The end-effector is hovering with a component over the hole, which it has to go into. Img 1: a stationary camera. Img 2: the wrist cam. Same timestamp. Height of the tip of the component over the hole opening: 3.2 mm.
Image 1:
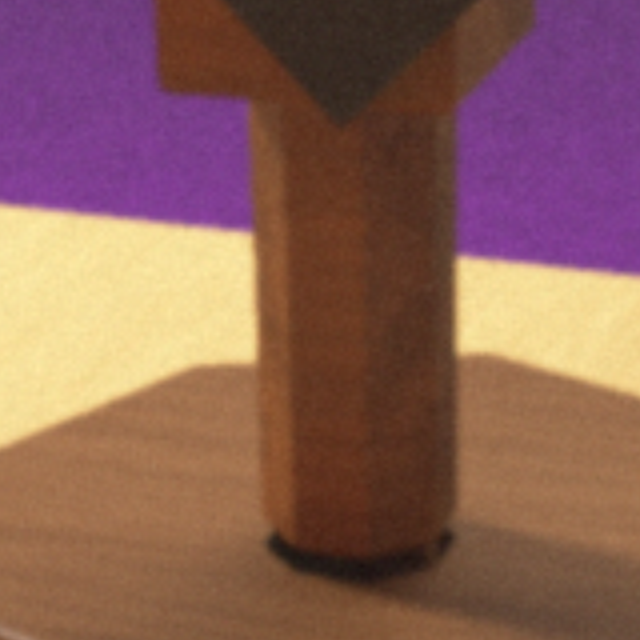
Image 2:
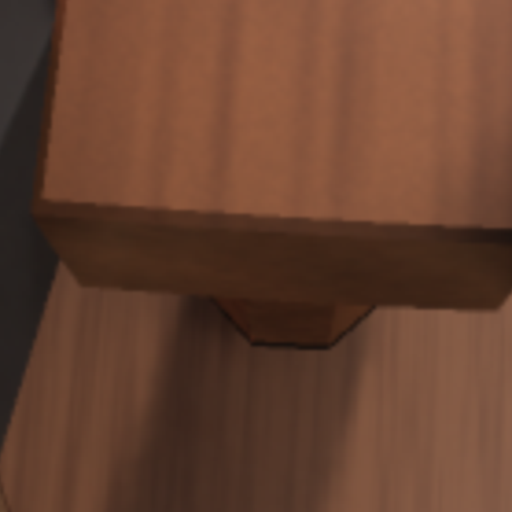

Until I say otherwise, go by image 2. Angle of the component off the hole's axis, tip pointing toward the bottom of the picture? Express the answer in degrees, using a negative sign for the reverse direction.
0
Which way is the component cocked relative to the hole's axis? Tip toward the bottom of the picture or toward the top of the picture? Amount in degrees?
0°
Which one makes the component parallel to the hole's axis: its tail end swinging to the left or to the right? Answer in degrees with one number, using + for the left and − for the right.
-1
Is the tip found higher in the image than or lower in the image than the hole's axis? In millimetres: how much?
0.0 mm
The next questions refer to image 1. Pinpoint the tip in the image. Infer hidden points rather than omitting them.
[360, 519]
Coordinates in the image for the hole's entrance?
[360, 539]
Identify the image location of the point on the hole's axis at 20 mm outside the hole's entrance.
[359, 412]
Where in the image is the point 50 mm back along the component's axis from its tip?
[354, 187]
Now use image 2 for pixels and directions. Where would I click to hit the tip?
[295, 255]
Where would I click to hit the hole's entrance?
[295, 259]
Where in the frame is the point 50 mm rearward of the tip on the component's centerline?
[298, 156]
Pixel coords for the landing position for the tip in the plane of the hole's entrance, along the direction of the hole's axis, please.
[294, 260]
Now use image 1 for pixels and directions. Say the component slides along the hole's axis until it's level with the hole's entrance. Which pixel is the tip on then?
[360, 539]
